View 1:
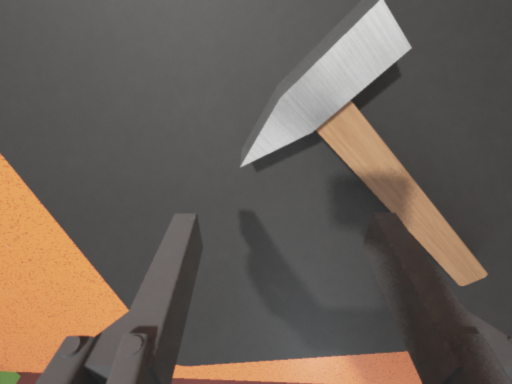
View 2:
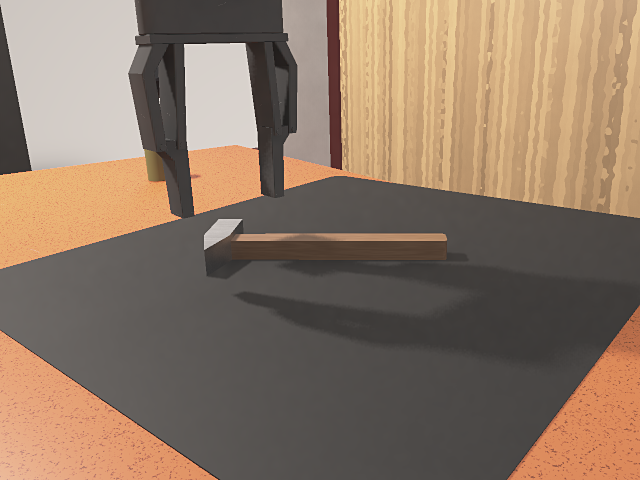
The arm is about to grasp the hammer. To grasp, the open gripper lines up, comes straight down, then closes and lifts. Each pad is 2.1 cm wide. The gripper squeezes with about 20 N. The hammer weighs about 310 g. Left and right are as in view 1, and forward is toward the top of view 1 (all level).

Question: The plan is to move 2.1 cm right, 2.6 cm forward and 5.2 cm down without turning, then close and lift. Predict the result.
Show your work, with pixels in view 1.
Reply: Open fingertips: (250, 128) and (385, 127)
Their height above the table: 0.6 cm
Way in: a finger hits the hammer at (249, 159).
Answer: A finger hits the hammer on the way in.
